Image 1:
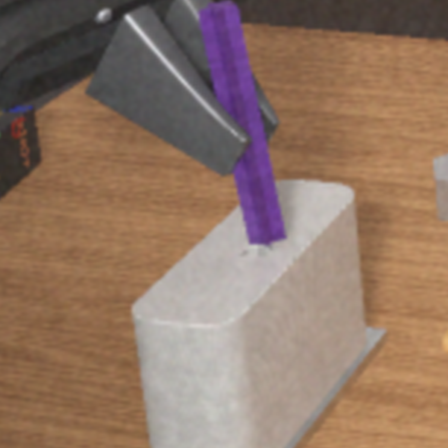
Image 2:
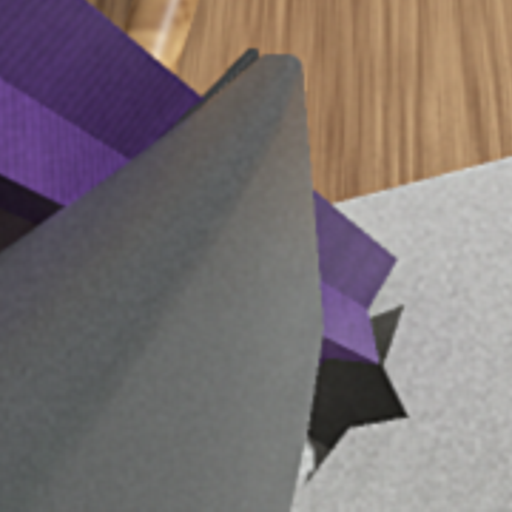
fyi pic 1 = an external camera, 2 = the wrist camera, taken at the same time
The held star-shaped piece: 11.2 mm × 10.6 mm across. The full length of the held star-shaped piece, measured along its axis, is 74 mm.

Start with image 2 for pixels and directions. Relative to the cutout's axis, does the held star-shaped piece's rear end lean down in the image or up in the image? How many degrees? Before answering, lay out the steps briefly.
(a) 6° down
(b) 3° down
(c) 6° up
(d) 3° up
Tip at x=326, y=310
30 mm back along its center line: x=158, y=216
If it were straight, that would be at x=157, y=156
The difference has a component of 62.3 px down in the image
At about 20.19 px/mm, that's 62.3 / 20.19 = 3.1 mm
Its rear end leans asin(3.1 / 30) = 6° that way, so its tip points up in the image
=> a
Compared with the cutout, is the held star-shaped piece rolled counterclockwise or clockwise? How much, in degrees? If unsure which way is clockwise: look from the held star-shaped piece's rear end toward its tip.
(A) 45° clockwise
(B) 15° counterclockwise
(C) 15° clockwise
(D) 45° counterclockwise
C
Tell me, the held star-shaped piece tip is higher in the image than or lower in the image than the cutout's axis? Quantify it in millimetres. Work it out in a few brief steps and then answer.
Tip at x=326, y=310, cutout at x=333, y=380
Gap along the axis ≈ 3.6 mm
Pushed straight in, it lands at x=340, y=324
Its miss has a component of 57.9 px up in the image
Scale that way ≈ 15.3 px/mm
Offset = 57.9 / 15.3 = 3.8 mm
=> 3.8 mm higher
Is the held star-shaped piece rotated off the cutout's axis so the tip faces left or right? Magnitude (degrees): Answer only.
2° left
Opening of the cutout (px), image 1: x=258, y=248
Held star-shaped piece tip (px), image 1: x=268, y=240
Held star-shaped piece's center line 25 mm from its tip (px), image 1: x=251, y=162
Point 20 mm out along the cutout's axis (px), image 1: x=252, y=187
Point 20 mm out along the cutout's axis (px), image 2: x=234, y=303
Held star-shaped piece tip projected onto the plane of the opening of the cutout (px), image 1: x=269, y=250
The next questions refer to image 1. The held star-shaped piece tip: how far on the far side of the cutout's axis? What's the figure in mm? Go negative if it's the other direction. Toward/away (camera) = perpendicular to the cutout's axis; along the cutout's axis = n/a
-2.3
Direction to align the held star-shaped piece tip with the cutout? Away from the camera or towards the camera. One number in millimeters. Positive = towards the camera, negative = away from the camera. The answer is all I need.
-2.3
